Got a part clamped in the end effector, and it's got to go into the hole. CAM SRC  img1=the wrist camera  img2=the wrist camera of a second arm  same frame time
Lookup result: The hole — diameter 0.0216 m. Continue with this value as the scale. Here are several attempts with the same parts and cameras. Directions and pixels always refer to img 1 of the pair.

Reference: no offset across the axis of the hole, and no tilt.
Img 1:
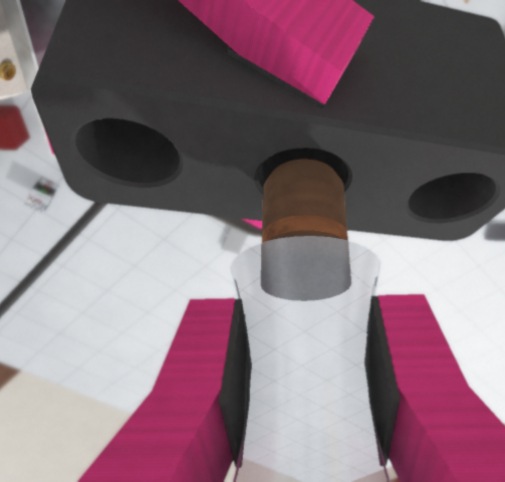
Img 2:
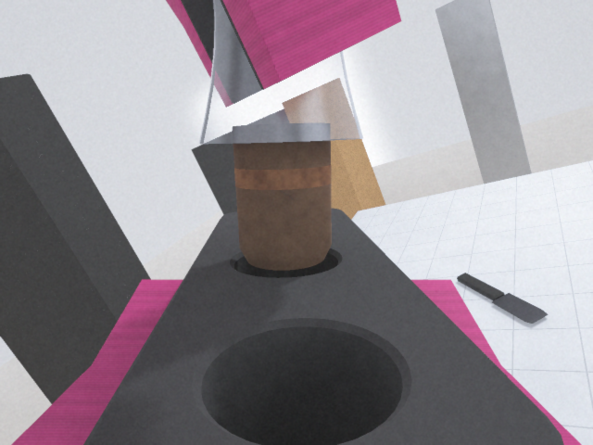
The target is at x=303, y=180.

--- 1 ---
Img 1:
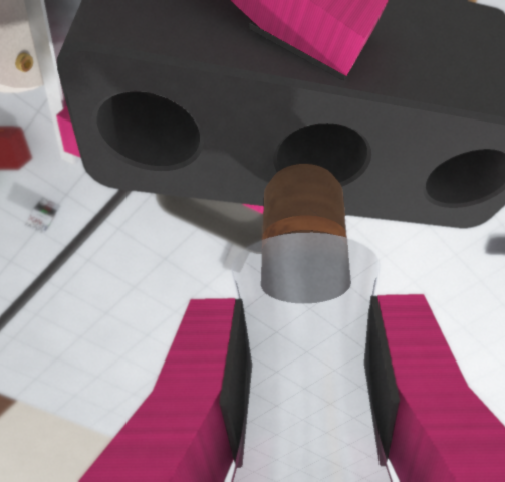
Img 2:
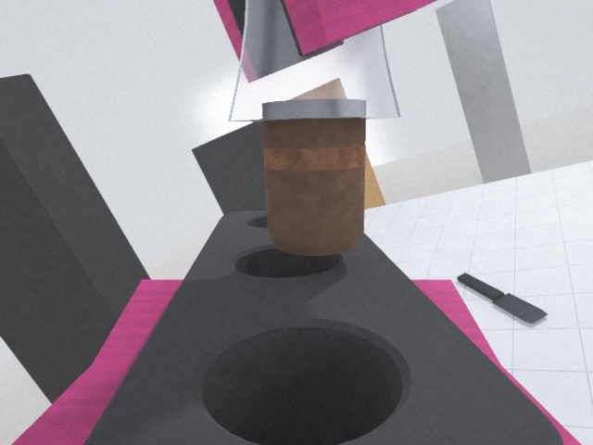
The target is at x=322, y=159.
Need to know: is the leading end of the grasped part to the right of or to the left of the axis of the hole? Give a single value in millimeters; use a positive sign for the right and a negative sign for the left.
-5
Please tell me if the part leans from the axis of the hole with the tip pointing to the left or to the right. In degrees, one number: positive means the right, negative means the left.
+1
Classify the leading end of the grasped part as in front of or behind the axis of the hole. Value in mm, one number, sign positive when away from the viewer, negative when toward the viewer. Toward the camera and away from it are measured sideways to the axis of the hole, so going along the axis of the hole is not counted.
+5
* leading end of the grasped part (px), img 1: x=303, y=186
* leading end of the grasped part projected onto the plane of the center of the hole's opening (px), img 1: x=302, y=174
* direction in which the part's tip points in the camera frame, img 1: [-0.01, -0.85, 0.53]
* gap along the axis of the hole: 4 mm

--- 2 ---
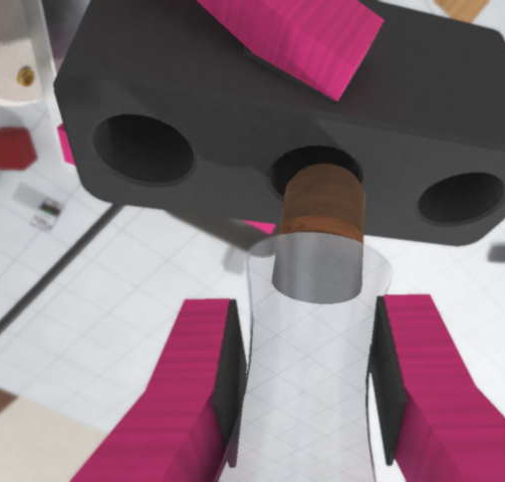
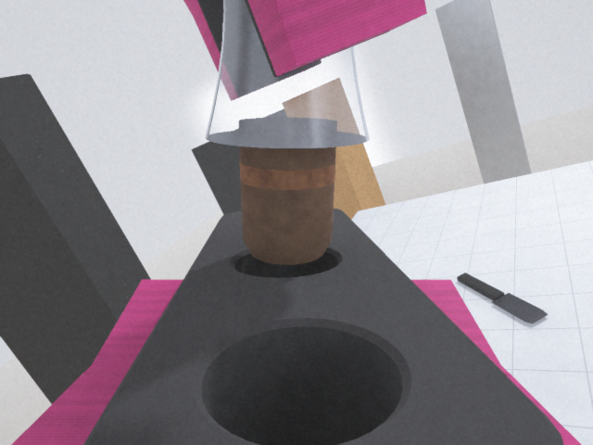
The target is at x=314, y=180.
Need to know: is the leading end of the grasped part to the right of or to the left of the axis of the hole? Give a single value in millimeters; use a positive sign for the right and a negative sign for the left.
+3
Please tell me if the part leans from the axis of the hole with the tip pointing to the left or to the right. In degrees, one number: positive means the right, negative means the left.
+7
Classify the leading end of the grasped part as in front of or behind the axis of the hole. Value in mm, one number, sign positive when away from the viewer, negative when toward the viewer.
+1
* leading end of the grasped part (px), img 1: x=325, y=186
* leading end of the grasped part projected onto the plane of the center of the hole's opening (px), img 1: x=325, y=182
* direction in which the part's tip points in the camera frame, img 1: [0.11, -0.85, 0.52]
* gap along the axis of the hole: 1 mm

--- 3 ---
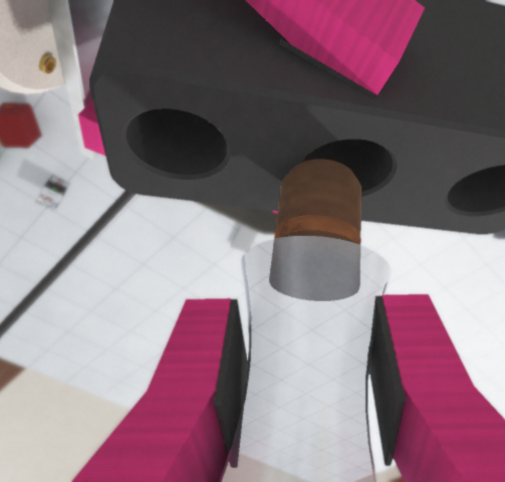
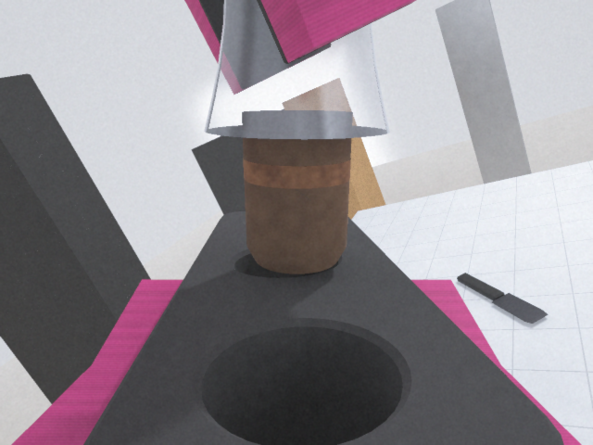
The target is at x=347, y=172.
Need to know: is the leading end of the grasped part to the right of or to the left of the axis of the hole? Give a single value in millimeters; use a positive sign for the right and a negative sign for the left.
-6
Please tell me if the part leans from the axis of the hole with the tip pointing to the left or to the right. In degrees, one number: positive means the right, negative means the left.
+6
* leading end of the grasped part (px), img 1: x=321, y=180
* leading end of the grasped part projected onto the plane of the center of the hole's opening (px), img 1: x=321, y=173
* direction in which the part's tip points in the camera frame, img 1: [0.09, -0.88, 0.47]
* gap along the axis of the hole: 2 mm

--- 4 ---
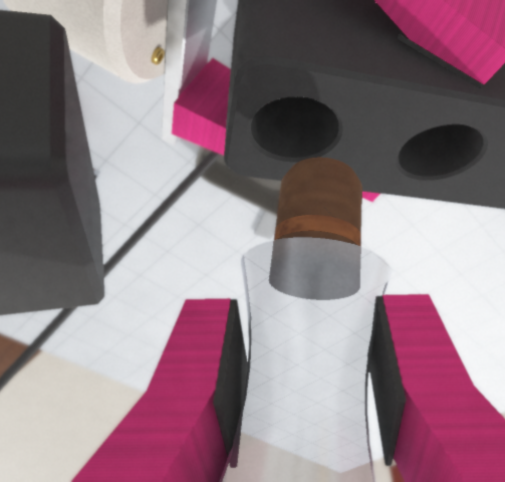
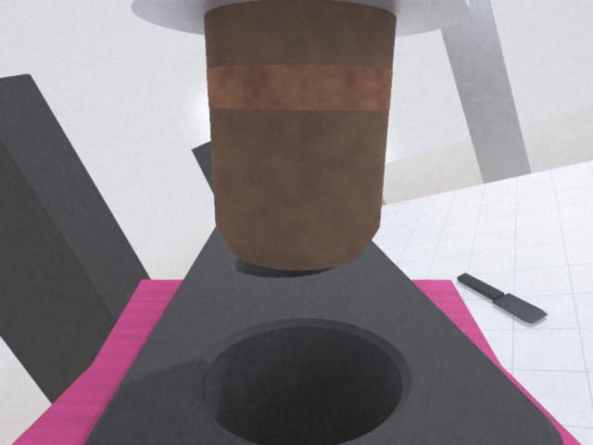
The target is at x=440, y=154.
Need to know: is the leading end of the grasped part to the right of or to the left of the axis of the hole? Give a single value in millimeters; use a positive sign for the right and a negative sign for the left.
-29
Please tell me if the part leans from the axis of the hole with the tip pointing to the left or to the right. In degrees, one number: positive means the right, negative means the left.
+6
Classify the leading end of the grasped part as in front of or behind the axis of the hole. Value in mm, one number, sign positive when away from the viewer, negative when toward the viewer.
-15
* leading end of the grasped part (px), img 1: x=322, y=178
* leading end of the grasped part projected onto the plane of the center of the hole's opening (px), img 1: x=319, y=137
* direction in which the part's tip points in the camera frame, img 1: [0.09, -0.89, 0.44]
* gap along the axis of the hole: 12 mm
